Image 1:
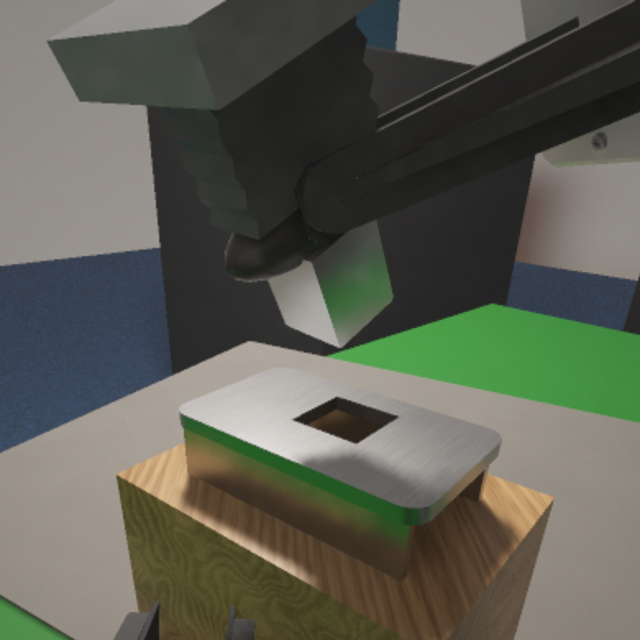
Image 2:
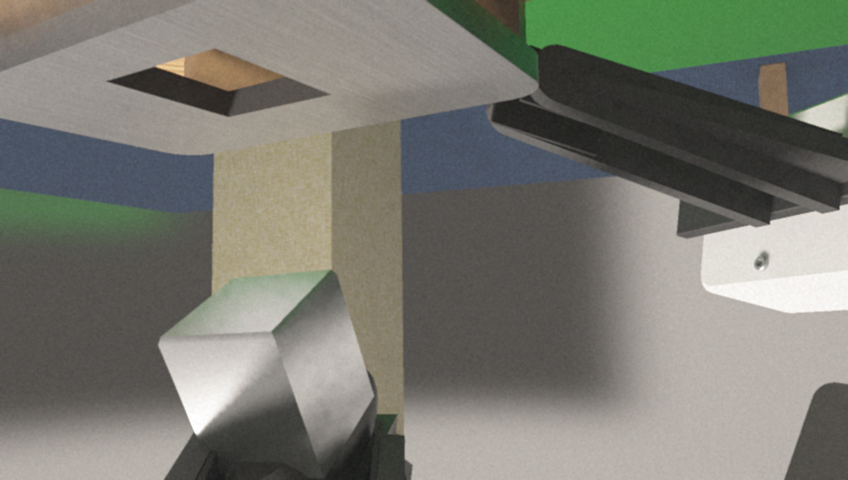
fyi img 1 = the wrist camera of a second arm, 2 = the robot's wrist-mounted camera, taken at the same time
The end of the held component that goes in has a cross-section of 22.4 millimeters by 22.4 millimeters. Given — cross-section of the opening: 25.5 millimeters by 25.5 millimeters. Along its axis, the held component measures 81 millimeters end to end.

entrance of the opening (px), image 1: (345, 418)
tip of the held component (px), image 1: (339, 314)
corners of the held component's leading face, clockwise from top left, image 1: (289, 326), (338, 283), (391, 301), (340, 348)
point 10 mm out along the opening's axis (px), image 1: (347, 389)
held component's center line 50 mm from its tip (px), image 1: (283, 136)
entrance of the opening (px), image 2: (222, 88)
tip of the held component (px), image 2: (249, 301)
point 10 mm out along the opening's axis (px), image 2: (222, 147)
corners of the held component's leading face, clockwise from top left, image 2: (160, 337), (233, 278), (330, 269), (271, 331)
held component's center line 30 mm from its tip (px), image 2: (301, 443)
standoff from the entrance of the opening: 35.4 mm
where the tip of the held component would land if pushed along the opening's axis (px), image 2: (251, 98)
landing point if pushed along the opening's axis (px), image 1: (333, 424)
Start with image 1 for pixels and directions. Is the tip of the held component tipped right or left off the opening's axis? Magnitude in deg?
right, 17°
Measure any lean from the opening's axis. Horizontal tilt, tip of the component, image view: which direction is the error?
Right
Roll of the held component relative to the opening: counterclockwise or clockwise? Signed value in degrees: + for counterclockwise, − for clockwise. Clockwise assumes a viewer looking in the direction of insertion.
-10
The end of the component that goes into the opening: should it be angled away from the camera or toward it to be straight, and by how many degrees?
Toward the camera, 23°
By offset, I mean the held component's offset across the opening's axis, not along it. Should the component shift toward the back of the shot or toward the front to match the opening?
Toward the back
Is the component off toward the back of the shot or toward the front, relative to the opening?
Toward the front
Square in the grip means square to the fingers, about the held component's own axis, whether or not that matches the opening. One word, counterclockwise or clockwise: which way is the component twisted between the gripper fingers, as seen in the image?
counterclockwise
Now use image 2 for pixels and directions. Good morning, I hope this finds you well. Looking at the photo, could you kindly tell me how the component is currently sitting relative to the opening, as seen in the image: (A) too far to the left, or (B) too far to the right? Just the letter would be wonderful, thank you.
B
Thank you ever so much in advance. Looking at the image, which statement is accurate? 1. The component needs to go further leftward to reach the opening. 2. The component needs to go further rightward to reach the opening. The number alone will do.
1
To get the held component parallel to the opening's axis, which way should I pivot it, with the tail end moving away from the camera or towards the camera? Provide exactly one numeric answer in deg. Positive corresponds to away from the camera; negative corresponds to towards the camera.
-21
